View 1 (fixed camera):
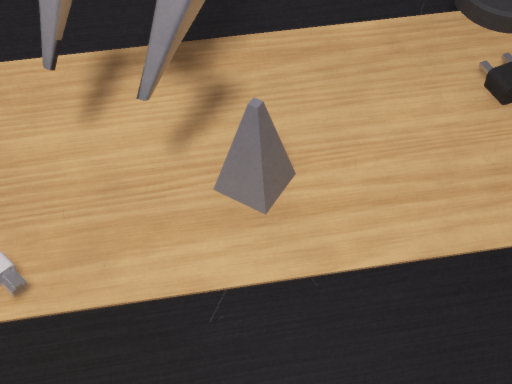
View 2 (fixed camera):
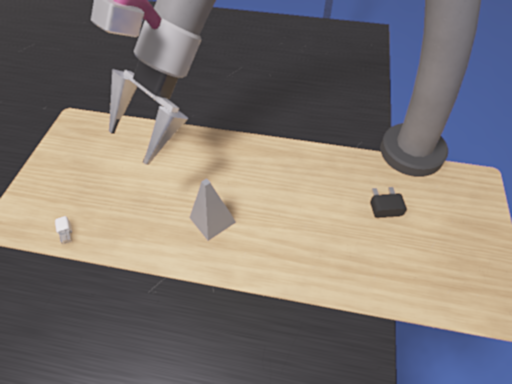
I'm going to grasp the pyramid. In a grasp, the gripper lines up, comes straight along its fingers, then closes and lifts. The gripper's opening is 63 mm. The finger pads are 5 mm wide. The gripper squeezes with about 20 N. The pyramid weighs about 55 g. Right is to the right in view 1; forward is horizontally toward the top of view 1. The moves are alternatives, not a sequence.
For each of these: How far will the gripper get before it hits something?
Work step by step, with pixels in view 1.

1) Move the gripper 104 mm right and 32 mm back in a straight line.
Path of the gripper's tip: [94, 84] to [256, 121]
Height above the table: 89 mm to 89 mm
Nothing is in the way.
Answer: All the way

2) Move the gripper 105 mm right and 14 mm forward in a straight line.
Path of the gripper's tip: [94, 84] to [258, 69]
Height above the table: 89 mm to 89 mm
Nothing is in the way.
Answer: All the way
